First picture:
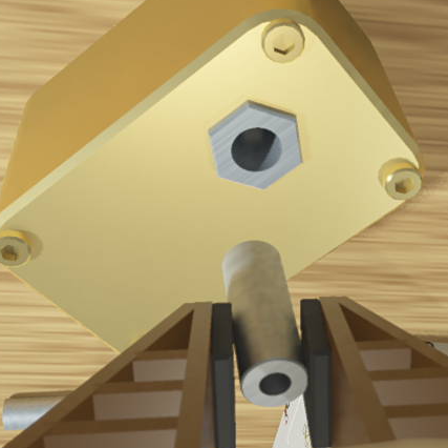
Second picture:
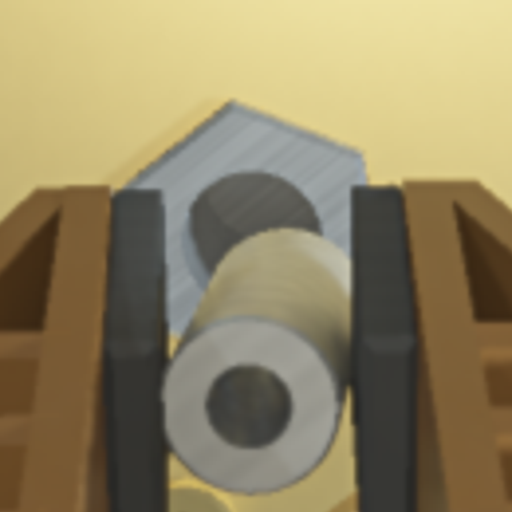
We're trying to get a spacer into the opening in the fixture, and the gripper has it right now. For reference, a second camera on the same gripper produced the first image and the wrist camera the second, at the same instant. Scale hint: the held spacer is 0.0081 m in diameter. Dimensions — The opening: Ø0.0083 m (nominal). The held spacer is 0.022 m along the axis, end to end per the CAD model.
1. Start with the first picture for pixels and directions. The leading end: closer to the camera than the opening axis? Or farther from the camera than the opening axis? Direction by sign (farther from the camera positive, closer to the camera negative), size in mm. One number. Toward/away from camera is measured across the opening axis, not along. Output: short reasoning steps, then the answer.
Leading end at (251, 263), opening at (256, 150)
Gap along the axis ≈ 27.2 mm
Pushed straight in, it lands at (238, 158)
Its miss has a component of 6.4 px farther from the camera
Scale that way ≈ 5.33 px/mm
Offset = 6.4 / 5.33 = 1.2 mm
Answer: 1.2
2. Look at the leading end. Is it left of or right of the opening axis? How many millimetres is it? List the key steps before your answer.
Leading end at (251, 263), opening at (256, 150)
Gap along the axis ≈ 27.2 mm
Pushed straight in, it lands at (238, 158)
Its miss has a component of 18.8 px left
Scale that way ≈ 6.23 px/mm
Offset = 18.8 / 6.23 = 3.0 mm
Answer: 3.0 mm left
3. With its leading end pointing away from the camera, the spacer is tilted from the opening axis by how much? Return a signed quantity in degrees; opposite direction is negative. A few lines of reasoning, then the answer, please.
Leading end at (251, 263)
20 mm back along its center line: (272, 370)
If it were straight, that would be at (264, 370)
The difference has a component of 1.3 px farther from the camera
At about 6.07 px/mm, that's 1.3 / 6.07 = 0.2 mm
Its rear end leans asin(0.2 / 20) = 1° that way, so its leading end points closer to the camera
Answer: -1
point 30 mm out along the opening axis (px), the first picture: (274, 266)
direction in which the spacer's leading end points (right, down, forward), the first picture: [-0.15, -0.58, 0.80]
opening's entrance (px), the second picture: (252, 240)
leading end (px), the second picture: (287, 308)
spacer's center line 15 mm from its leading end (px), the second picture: (262, 371)
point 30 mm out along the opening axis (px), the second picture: (227, 349)
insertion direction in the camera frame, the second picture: [0.03, -0.17, 0.98]
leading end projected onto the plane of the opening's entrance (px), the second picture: (301, 215)
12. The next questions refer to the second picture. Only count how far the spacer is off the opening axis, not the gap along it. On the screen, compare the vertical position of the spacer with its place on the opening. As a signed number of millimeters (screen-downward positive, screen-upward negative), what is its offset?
-1.5 mm
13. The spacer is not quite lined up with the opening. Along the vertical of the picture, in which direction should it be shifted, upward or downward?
Downward
